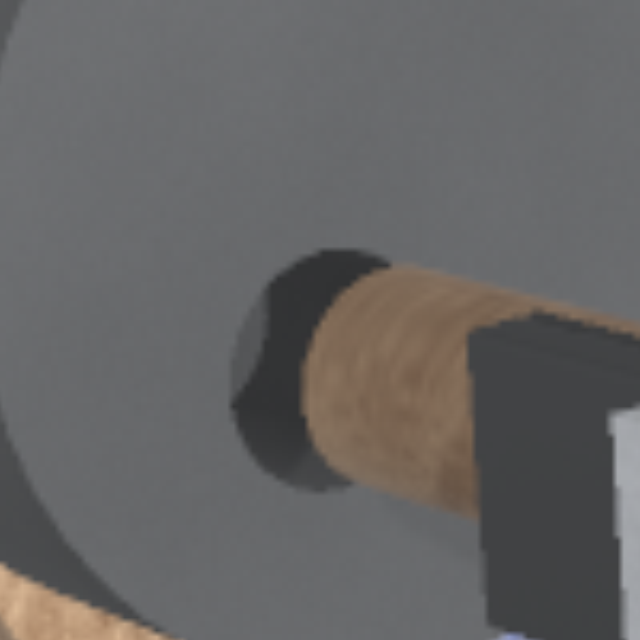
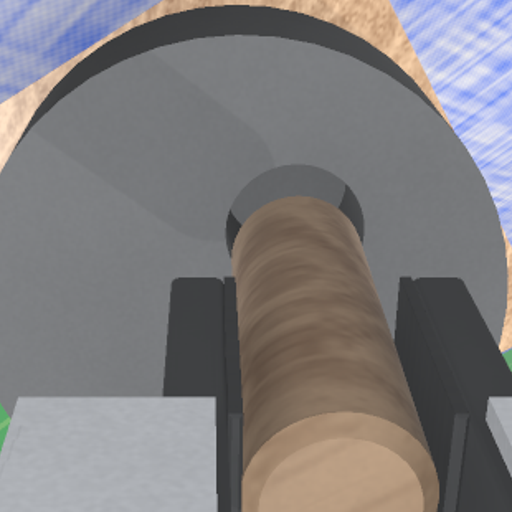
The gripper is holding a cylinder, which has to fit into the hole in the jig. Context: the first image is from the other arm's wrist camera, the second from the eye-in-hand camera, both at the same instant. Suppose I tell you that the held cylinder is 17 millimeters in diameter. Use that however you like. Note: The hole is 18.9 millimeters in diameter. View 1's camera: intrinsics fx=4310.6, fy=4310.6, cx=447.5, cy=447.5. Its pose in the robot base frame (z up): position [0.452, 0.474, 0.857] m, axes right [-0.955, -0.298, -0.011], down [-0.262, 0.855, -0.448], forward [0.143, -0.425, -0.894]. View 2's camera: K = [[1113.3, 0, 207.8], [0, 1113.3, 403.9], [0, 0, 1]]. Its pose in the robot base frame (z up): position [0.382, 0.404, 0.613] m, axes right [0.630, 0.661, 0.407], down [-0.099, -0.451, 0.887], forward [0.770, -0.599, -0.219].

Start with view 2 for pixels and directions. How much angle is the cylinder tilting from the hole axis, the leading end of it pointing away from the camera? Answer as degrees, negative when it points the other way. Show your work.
Leading end at (295, 254)
50 mm back along its center line: (329, 447)
If it were straight, that would be at (333, 447)
The difference has a component of 0.4 px nearer to the camera
At about 9.35 px/mm, that's 0.4 / 9.35 = 0.0 mm
Its tail end leans asin(0.0 / 50) = 0° that way
Answer: 0

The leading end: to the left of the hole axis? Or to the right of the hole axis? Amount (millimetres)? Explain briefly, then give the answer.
Leading end at (295, 254), hole at (294, 232)
Gap along the axis ≈ 6.4 mm
Pushed straight in, it lands at (292, 238)
Its miss has a component of 3.3 px to the left
Scale that way ≈ 7.38 px/mm
Offset = 3.3 / 7.38 = 0.4 mm
Answer: left, 0.4 mm

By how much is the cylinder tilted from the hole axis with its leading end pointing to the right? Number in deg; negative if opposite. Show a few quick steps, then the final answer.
Leading end at (295, 254)
50 mm back along its center line: (329, 447)
If it were straight, that would be at (333, 447)
The difference has a component of 3.7 px to the left
At about 10.94 px/mm, that's 3.7 / 10.94 = 0.3 mm
Its tail end leans asin(0.3 / 50) = 0° that way
Answer: 0

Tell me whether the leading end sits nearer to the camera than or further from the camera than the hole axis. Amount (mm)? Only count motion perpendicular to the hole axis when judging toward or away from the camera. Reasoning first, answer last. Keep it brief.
View 2: leading end at (295, 254), hole at (294, 232)
View 1: leading end at (383, 373), hole at (332, 370)
Let g be the gap along the axis, d the offset away from view 2's camera, and s the offset to the right in view 2
s ≈ -0.5 mm
In view 2 it looks 2.9 mm out along the axis: 0.34 g + 0.94 d = 2.9
In view 1 it looks 3.7 mm out along the axis: 0.6 g - 0.5 d - 0.63 s = 3.7
Solving: g = 6.3 mm, d = 0.8 mm
Answer: further, 0.8 mm
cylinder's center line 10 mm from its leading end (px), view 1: (462, 396)
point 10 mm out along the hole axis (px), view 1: (409, 393)
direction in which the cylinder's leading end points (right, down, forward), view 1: [-0.60, -0.18, 0.78]
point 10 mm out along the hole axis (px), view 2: (300, 258)
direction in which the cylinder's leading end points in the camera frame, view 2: [0.01, -0.47, 0.88]
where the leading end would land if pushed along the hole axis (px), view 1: (334, 359)
